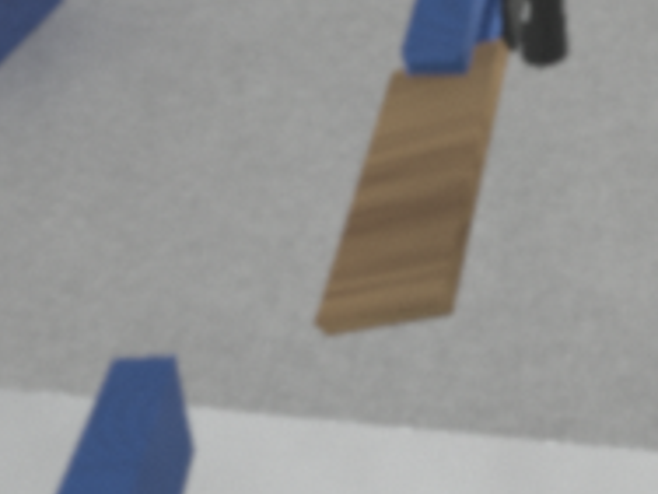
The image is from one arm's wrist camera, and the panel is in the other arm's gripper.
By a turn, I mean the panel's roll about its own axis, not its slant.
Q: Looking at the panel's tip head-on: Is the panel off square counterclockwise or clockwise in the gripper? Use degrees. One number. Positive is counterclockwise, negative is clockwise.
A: 20
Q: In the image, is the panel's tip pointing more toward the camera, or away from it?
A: toward
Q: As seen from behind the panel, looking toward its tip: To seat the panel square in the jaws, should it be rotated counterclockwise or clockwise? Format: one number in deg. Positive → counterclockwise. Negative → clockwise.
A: 20
